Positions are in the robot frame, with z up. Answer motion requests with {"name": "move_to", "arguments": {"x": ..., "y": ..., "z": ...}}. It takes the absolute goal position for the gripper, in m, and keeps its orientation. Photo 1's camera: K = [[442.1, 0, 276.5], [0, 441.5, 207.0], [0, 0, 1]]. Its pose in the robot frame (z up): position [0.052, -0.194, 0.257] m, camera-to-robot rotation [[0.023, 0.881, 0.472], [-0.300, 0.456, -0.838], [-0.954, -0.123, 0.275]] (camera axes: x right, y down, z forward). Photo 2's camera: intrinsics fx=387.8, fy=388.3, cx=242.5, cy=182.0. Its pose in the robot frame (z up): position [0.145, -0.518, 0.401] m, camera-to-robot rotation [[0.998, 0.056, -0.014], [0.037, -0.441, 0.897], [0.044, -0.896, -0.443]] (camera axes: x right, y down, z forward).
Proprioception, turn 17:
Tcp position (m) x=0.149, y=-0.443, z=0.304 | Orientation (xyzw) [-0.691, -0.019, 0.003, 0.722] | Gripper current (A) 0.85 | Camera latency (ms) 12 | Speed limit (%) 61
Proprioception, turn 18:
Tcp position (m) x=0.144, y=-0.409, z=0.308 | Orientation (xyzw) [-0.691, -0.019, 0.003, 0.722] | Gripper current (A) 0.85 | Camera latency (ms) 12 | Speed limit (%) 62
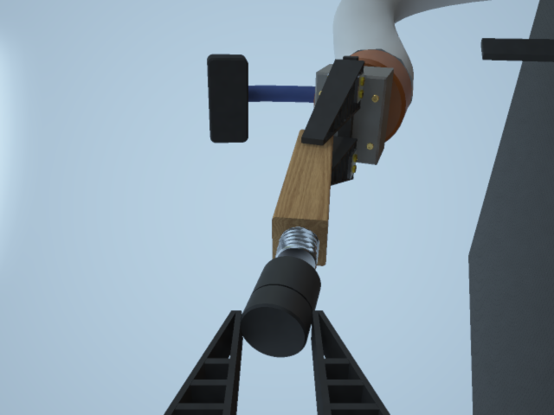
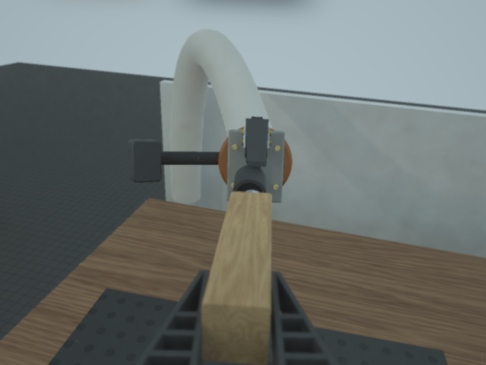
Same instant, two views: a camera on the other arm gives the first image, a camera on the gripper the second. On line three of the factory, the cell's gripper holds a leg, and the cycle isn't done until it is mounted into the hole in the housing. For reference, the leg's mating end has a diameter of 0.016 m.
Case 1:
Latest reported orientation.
[-0.691, -0.019, 0.003, 0.722]
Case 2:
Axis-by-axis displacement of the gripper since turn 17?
x=-0.005, y=0.034, z=0.004
